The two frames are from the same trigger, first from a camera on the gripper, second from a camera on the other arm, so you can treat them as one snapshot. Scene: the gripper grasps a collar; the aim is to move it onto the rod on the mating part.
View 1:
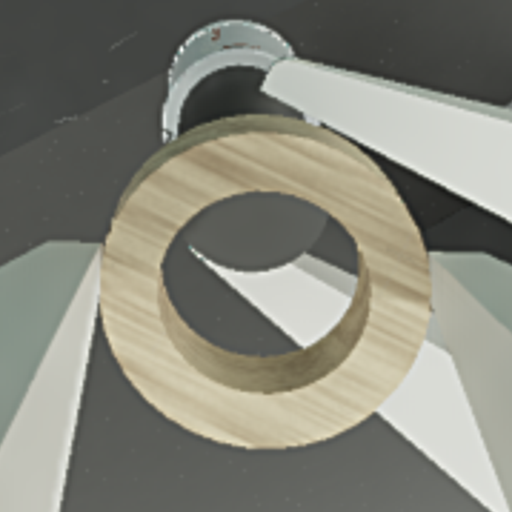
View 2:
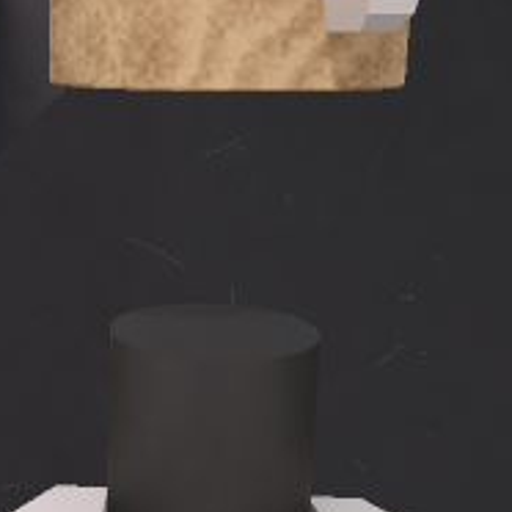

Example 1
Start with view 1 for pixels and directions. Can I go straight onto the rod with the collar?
Yes. It's lined up and straight, so guide it straight on.
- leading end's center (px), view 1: [259, 263]
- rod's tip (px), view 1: [249, 196]
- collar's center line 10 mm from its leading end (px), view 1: [263, 293]
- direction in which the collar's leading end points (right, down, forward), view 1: [0.09, -0.14, 0.99]
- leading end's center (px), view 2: [222, 83]
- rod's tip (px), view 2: [213, 329]
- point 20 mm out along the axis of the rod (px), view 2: [219, 163]
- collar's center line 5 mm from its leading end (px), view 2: [224, 38]
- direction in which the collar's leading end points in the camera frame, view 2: [0.00, 0.98, 0.22]
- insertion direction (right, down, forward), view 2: [0.00, 0.98, 0.22]
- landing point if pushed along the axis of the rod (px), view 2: [213, 329]
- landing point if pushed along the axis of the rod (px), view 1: [249, 196]
